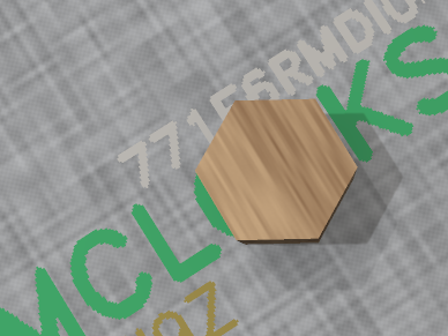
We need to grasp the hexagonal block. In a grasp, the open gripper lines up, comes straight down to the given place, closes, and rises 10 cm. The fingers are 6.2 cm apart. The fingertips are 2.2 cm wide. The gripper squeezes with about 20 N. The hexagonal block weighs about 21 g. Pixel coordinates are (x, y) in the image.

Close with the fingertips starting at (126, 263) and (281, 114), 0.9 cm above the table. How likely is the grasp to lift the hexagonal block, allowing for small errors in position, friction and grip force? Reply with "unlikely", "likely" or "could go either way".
unlikely
